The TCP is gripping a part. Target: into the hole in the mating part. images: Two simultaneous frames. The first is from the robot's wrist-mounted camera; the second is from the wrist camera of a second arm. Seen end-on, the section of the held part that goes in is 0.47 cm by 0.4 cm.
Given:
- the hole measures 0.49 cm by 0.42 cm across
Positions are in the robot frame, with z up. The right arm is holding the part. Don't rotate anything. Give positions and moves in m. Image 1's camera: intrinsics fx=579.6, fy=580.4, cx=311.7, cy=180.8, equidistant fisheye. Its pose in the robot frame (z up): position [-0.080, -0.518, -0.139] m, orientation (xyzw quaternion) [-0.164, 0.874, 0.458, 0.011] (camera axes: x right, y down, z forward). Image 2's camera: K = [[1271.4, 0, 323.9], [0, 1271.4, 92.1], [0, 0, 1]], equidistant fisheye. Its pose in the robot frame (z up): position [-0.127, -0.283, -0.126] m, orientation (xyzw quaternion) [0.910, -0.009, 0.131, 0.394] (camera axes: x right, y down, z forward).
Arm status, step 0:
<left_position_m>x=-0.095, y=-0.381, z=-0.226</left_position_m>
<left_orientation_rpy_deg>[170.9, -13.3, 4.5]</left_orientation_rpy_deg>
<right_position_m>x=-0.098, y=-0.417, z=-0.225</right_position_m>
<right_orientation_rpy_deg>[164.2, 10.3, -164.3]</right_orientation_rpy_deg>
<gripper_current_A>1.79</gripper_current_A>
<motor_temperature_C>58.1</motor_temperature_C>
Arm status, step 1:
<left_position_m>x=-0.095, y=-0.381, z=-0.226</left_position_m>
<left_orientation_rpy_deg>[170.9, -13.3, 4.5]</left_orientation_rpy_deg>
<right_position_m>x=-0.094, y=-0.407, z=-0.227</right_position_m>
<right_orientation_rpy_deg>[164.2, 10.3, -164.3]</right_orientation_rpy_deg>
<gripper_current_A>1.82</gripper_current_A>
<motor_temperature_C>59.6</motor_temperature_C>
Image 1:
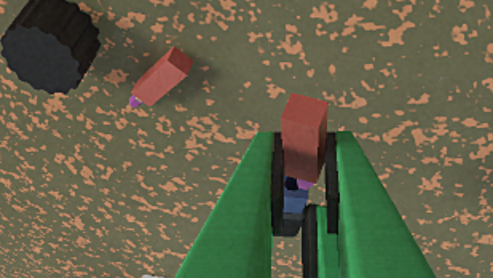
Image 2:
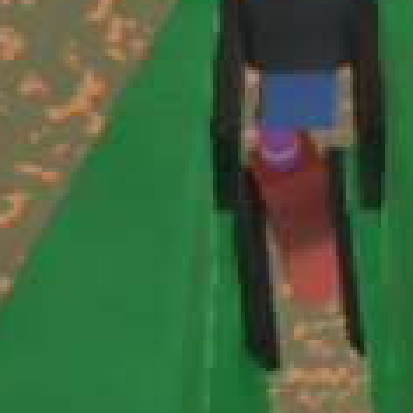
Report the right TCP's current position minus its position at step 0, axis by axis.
x=0.004, y=0.010, z=-0.002

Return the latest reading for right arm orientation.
[164.2, 10.3, -164.3]
